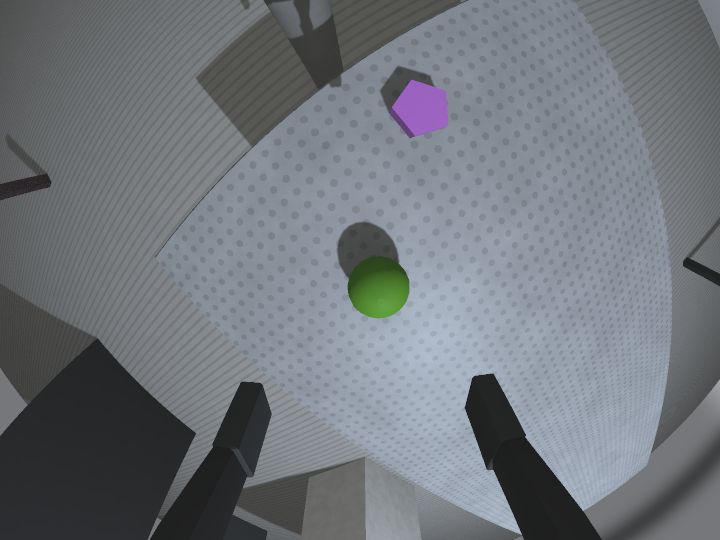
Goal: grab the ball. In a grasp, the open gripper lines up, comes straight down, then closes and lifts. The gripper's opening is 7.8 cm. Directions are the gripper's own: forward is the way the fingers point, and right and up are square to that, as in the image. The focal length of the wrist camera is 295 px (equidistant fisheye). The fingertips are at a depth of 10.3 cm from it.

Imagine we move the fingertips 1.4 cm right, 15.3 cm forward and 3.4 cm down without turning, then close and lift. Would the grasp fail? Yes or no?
Yes

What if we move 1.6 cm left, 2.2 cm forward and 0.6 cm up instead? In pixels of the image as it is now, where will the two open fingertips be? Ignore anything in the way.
(244, 353) and (420, 351)

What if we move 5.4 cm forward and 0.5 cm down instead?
(294, 336) and (437, 331)
